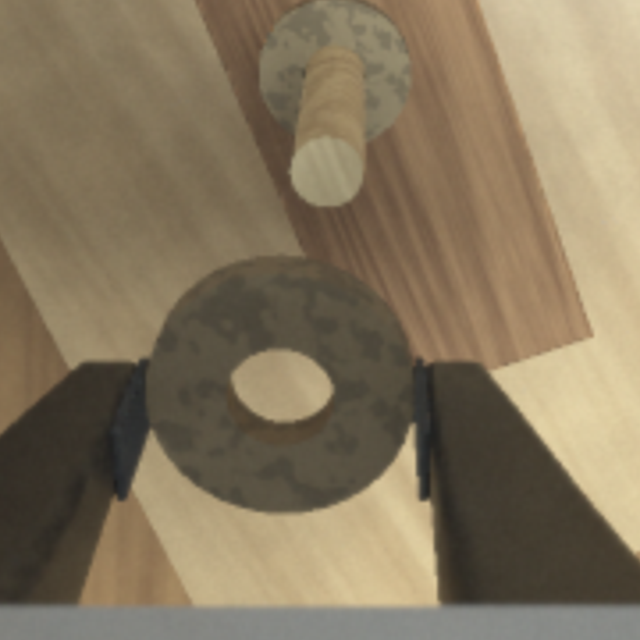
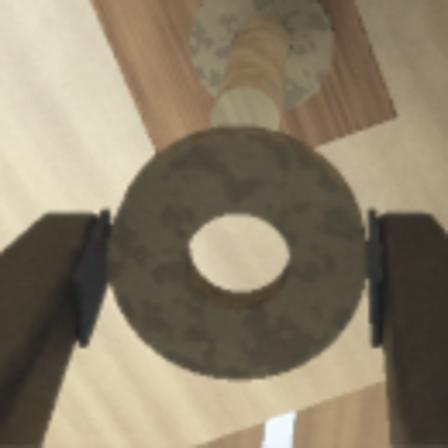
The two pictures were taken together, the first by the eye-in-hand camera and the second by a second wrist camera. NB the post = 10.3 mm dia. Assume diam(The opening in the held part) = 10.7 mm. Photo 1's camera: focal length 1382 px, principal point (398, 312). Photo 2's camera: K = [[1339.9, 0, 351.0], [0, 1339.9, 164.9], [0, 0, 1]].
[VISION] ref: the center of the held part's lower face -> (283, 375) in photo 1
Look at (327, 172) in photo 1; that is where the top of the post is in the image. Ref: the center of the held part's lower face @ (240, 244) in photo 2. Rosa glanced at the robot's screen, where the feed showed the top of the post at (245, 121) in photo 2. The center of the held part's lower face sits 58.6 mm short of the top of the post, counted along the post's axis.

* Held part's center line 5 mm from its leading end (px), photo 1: (280, 397)
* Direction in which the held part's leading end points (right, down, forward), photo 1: [-0.01, -0.40, 0.92]
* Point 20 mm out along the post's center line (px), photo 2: (236, 159)
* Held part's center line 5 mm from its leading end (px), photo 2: (238, 262)
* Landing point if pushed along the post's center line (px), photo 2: (264, 106)
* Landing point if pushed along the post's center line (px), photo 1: (306, 187)
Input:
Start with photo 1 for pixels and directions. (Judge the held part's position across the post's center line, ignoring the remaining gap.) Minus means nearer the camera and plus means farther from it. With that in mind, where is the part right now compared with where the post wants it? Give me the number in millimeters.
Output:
+2.5 mm
